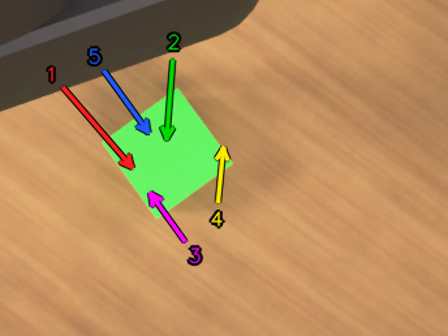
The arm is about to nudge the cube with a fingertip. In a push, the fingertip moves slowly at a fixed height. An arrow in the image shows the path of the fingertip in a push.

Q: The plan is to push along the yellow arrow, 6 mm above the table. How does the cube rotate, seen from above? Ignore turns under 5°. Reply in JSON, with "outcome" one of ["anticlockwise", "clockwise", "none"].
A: {"outcome": "anticlockwise"}
